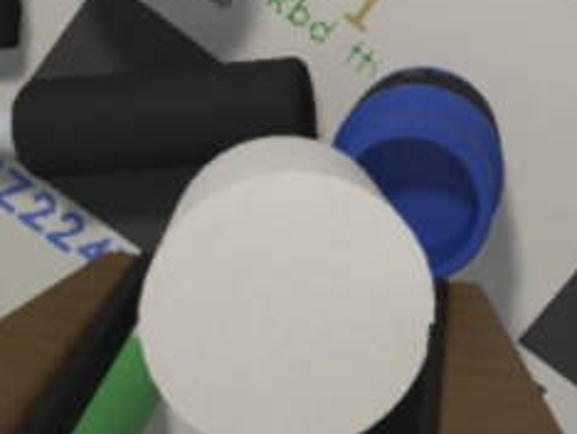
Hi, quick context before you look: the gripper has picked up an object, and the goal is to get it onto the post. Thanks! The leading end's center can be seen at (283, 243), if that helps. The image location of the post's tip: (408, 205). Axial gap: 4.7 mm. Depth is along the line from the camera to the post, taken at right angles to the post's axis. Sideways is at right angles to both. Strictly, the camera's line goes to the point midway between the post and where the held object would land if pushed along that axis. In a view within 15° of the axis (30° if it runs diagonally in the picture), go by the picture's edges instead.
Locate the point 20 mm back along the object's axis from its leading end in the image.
(288, 286)

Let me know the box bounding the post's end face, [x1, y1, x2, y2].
[326, 125, 490, 283]

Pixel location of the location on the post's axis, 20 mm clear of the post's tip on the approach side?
(396, 255)

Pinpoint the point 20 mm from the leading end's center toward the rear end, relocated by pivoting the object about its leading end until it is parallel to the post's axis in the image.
(244, 303)

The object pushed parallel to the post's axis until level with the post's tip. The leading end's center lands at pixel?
(290, 232)

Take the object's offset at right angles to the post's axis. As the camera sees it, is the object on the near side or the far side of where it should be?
the far side

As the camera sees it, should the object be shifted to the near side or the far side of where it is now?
the near side

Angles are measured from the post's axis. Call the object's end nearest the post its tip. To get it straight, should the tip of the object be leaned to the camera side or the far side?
Lean it 10° to the camera side.

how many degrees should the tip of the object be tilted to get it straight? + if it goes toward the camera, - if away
+10°

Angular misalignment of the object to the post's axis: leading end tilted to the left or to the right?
Left
